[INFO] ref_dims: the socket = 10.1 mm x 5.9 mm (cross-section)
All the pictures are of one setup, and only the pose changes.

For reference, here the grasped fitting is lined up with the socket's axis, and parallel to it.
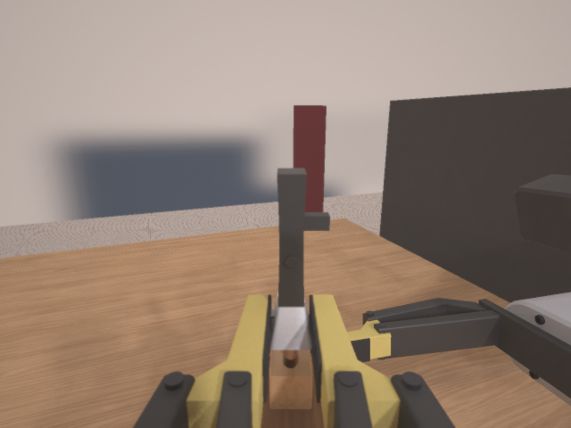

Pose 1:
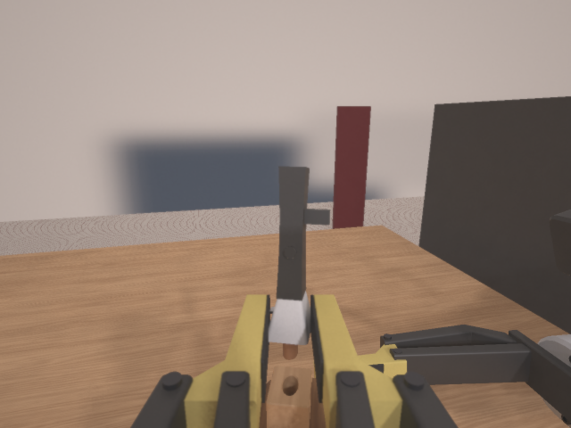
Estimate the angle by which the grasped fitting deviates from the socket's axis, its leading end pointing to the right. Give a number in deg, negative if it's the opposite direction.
-1
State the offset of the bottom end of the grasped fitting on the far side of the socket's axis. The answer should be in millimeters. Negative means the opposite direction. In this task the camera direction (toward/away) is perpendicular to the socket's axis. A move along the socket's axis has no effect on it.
0
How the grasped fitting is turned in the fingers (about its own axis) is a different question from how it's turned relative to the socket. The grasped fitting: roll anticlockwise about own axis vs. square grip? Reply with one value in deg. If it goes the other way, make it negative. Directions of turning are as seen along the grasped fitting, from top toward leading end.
-9
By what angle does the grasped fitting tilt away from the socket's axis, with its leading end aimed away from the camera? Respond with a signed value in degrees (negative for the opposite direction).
-10
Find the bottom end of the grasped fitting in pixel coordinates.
(290, 353)
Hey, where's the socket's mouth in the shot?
(290, 384)

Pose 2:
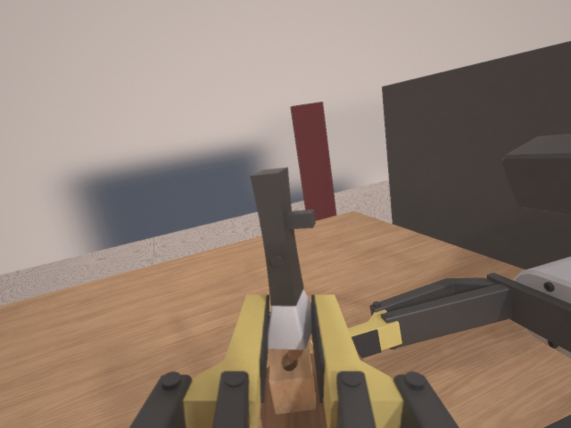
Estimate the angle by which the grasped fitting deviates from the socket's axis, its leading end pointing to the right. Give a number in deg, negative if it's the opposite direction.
-1
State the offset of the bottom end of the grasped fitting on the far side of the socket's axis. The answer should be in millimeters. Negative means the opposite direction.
0
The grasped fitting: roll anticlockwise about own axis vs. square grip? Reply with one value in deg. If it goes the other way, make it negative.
-14
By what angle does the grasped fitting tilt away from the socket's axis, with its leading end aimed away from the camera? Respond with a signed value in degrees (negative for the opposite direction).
-2
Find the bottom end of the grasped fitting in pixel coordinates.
(296, 351)
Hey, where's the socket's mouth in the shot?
(289, 360)

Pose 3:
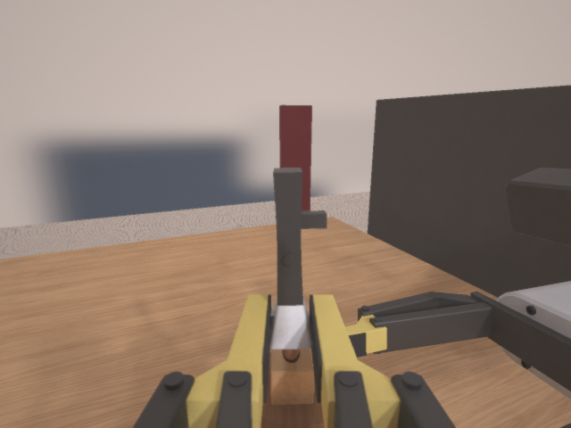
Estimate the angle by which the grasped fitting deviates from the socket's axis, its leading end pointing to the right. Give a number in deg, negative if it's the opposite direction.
1
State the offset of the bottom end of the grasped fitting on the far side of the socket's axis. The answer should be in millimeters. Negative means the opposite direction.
0
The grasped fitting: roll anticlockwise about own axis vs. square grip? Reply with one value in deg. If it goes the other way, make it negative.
0
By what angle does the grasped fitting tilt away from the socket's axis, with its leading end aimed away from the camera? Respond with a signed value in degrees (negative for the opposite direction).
-2
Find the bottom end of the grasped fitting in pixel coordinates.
(291, 351)
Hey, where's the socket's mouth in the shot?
(291, 352)

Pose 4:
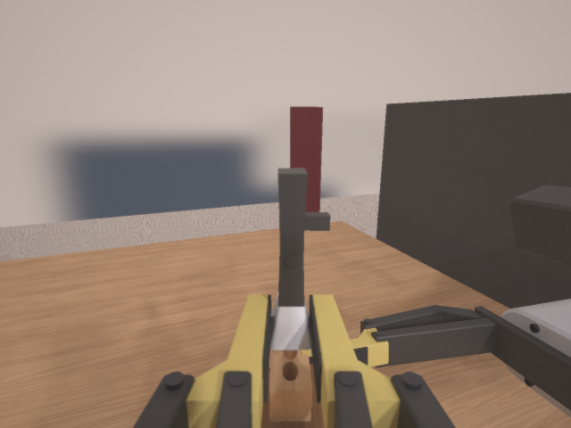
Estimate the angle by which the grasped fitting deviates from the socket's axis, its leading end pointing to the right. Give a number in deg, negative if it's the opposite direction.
0
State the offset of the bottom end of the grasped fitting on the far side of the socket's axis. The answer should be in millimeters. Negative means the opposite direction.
0
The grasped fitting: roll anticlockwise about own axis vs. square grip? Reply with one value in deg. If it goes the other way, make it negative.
1
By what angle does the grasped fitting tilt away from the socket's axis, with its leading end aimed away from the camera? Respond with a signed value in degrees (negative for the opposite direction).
0
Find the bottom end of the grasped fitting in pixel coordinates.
(290, 351)
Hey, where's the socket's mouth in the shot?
(290, 370)
